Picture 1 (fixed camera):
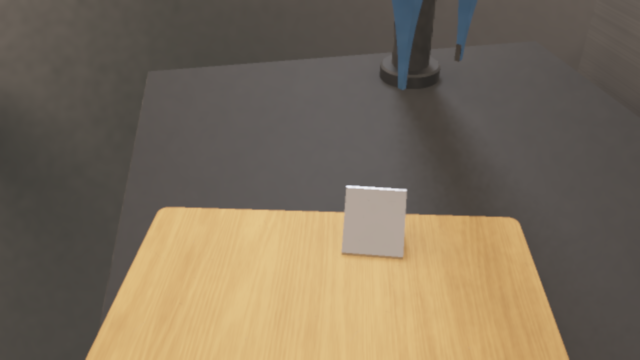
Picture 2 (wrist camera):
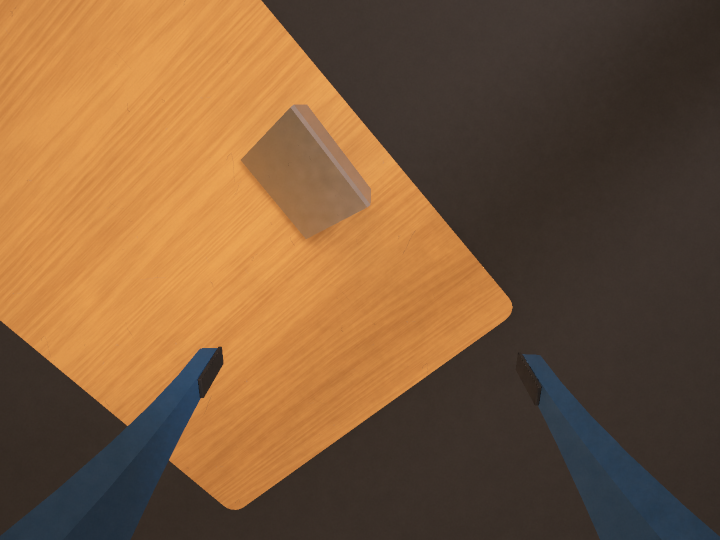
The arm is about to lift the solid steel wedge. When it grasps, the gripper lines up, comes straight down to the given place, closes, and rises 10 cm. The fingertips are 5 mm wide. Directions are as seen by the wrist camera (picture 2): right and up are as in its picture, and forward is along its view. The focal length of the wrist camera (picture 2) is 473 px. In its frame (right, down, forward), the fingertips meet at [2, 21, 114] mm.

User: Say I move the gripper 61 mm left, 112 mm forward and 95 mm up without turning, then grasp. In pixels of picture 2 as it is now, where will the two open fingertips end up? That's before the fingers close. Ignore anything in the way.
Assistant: [163, 115] and [310, 117]

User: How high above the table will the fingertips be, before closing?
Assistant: 32 mm

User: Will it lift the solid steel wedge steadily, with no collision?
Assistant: No

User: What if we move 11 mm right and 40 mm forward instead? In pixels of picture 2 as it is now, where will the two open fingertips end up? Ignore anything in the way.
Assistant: [291, 333] and [509, 337]
